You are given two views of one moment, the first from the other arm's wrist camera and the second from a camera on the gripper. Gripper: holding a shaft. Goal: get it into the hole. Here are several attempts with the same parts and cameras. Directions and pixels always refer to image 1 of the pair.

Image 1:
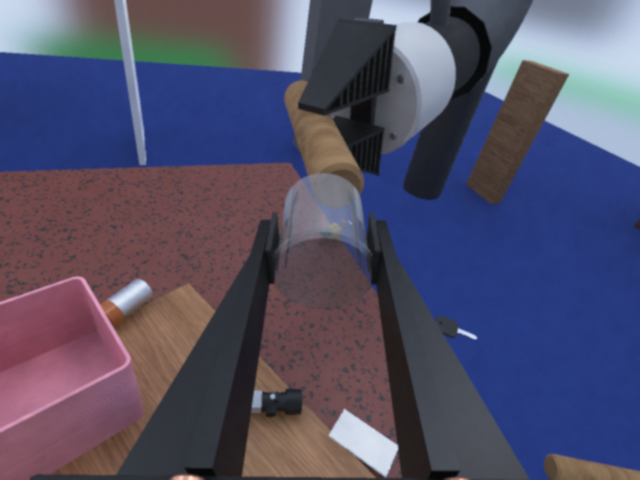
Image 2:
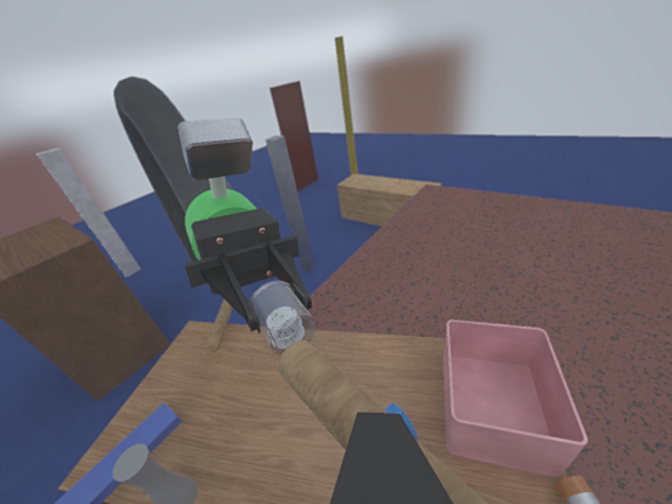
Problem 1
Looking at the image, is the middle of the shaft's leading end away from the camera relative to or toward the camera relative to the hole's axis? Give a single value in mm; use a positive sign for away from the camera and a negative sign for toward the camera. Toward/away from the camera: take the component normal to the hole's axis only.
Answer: 0.5
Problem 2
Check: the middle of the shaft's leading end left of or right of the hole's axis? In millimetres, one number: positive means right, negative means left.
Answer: 6.7
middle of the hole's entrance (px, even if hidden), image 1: [323, 206]
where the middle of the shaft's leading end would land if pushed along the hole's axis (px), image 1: [341, 207]
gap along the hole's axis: 13.6 mm

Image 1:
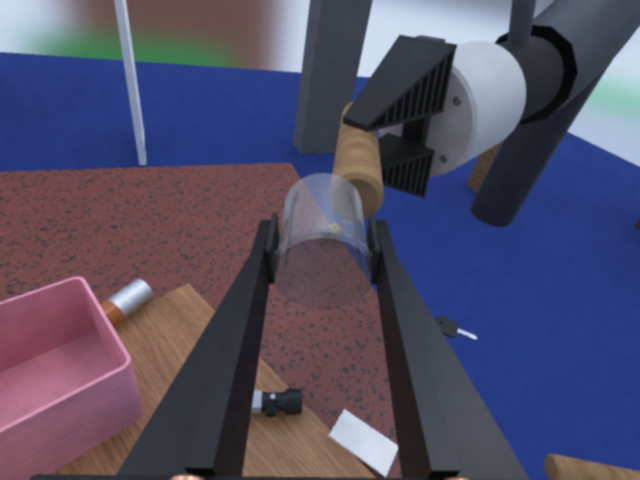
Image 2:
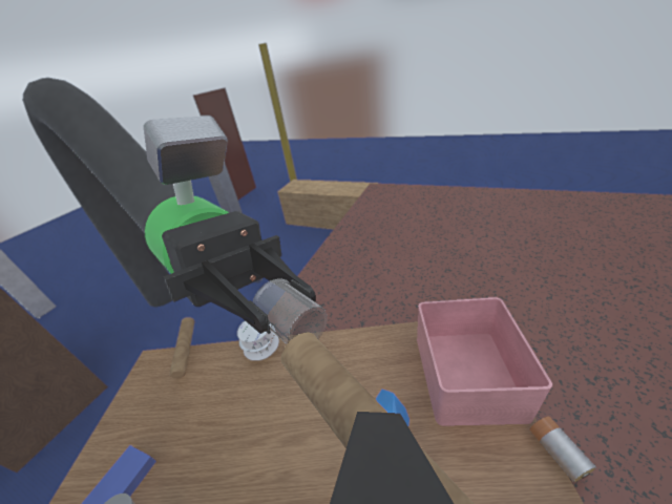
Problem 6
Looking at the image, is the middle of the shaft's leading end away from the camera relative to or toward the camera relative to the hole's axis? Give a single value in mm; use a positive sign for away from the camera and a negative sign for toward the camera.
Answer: 1.5
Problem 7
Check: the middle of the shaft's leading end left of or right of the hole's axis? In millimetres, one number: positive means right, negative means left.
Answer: 12.7
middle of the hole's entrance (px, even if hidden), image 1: [323, 206]
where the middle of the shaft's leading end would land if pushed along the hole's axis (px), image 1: [356, 207]
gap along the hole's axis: 5.7 mm
